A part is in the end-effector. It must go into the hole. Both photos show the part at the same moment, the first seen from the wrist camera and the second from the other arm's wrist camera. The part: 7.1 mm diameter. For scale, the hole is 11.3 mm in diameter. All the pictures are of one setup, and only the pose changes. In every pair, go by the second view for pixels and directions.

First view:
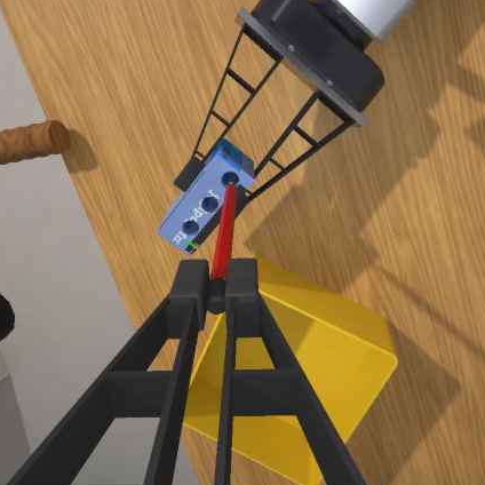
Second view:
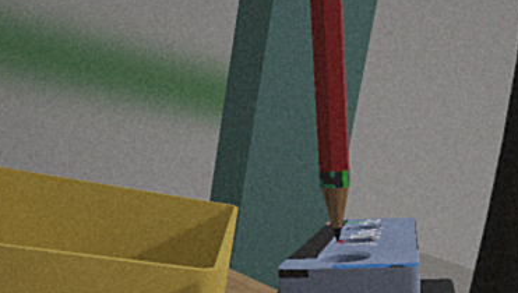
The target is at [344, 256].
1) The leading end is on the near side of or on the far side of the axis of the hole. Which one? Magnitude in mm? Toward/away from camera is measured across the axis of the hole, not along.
Near side, 1.1 mm
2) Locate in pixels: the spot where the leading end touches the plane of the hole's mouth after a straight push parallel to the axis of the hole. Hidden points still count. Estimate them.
[338, 257]

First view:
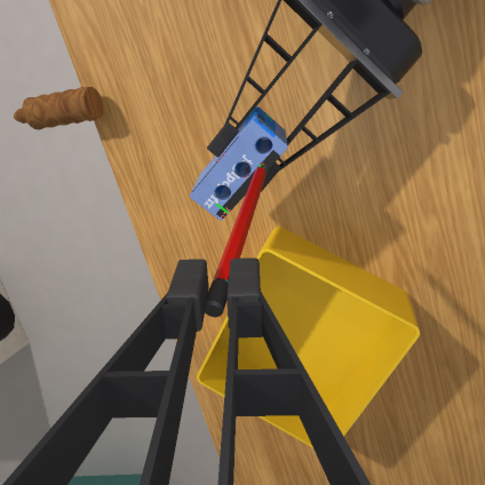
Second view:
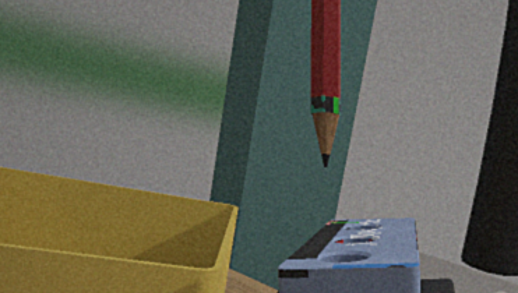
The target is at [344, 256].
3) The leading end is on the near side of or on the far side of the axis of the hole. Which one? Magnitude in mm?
Far side, 4.8 mm
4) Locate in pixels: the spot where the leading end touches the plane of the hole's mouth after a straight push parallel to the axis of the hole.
[330, 252]

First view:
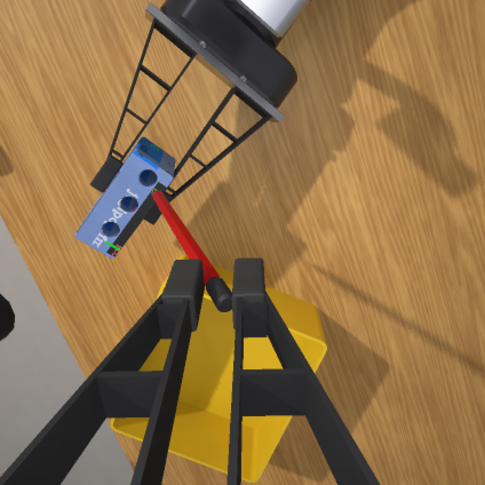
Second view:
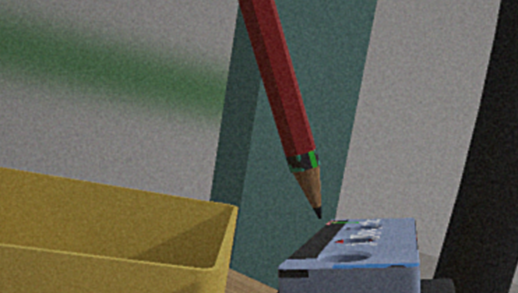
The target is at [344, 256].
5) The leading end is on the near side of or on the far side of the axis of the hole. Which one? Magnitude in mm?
Far side, 1.8 mm
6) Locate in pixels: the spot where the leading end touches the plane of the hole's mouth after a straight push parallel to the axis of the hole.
[322, 255]

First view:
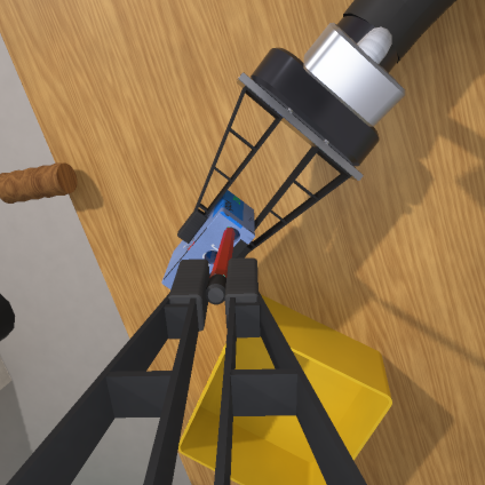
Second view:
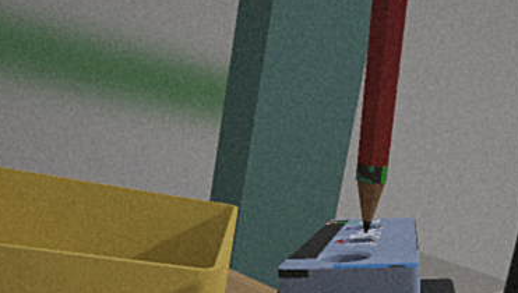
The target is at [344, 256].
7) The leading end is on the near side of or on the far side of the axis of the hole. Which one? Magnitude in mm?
Near side, 6.6 mm
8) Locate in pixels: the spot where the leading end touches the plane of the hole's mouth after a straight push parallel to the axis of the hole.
[366, 261]
